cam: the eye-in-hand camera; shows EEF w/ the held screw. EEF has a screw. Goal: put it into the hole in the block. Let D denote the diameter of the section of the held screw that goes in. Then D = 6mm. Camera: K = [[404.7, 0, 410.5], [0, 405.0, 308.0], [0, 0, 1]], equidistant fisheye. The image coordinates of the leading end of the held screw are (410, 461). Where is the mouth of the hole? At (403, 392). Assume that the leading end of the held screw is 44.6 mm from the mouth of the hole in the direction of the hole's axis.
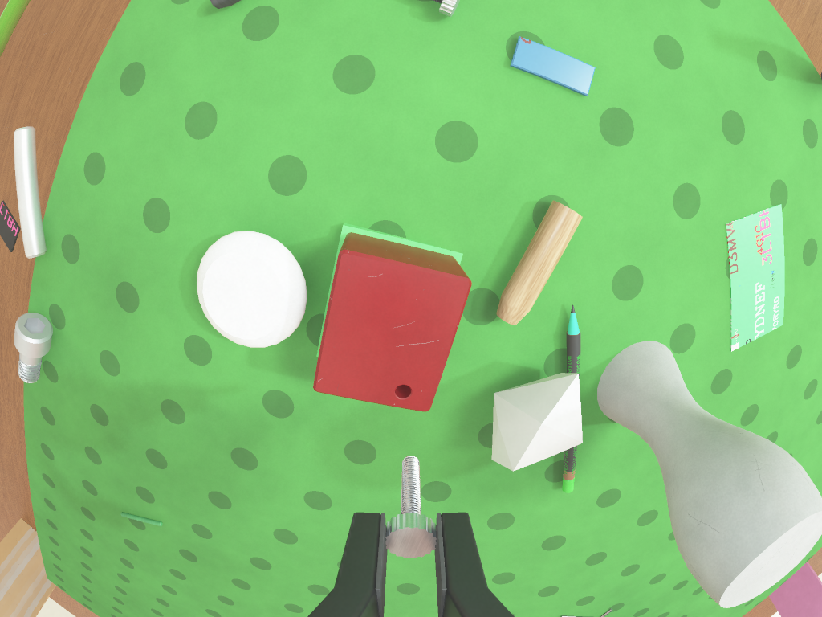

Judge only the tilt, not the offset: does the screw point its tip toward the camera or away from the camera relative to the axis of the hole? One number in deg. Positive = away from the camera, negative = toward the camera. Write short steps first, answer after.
Tip at (410, 461)
30 mm back along its center line: (410, 526)
If it were straight, that would be at (418, 529)
The difference has a component of 3.9 px toward the camera
At about 2.03 px/mm, that's 3.9 / 2.03 = 1.9 mm
Its back end leans asin(1.9 / 30) = 4° that way, so its tip points away from the camera
So: +4
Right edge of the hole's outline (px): (411, 391)
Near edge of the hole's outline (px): (402, 385)
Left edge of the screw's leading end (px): (402, 462)
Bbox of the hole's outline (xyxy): [395, 385, 411, 398]
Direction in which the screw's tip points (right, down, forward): [0.00, -0.31, 0.95]
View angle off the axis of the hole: 33°
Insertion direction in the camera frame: [-0.08, -0.36, 0.93]
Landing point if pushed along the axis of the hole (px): (403, 392)
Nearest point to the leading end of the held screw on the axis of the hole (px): (411, 461)
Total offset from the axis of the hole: 0.1 mm
